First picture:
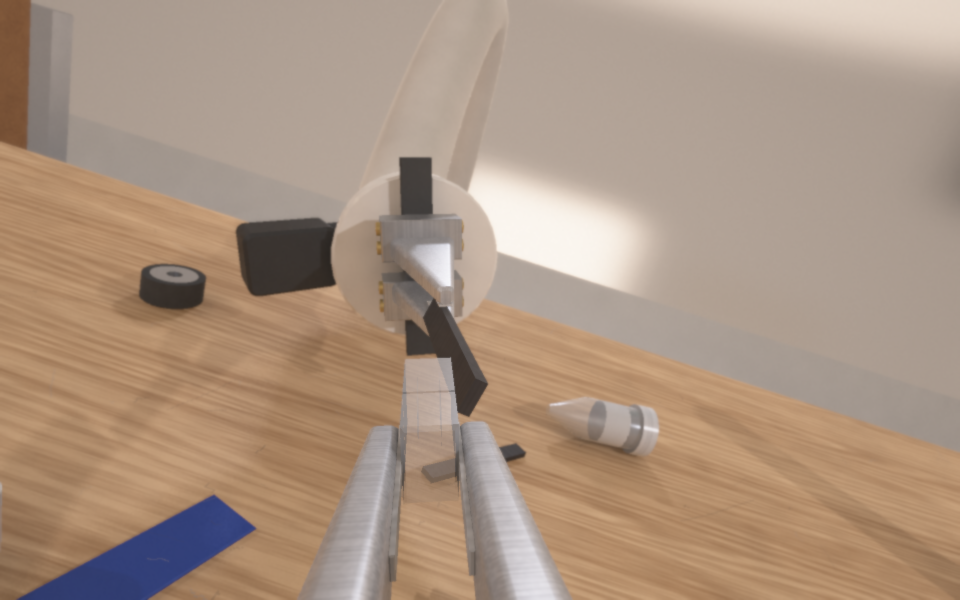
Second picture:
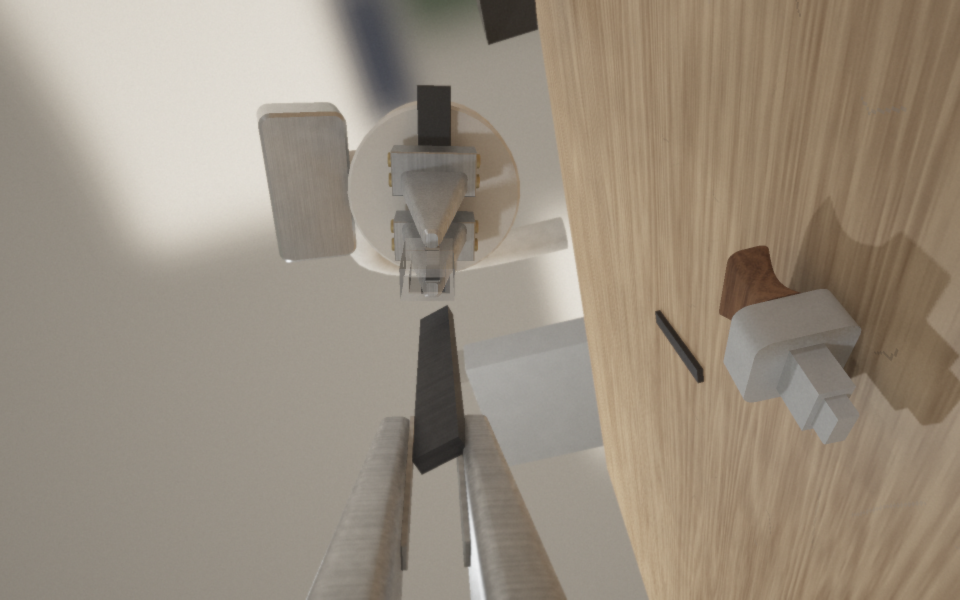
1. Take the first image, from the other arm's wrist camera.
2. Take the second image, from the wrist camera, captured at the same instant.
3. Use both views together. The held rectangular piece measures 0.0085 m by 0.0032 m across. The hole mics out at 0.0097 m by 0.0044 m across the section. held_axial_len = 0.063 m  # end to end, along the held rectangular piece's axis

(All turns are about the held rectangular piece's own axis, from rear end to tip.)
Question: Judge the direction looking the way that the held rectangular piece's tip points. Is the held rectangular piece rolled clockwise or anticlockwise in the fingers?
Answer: anticlockwise
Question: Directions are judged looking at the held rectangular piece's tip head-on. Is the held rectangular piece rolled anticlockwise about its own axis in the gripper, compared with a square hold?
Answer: no
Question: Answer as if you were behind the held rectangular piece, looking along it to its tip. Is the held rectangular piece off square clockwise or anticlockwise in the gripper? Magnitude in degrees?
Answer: 29 degrees anticlockwise
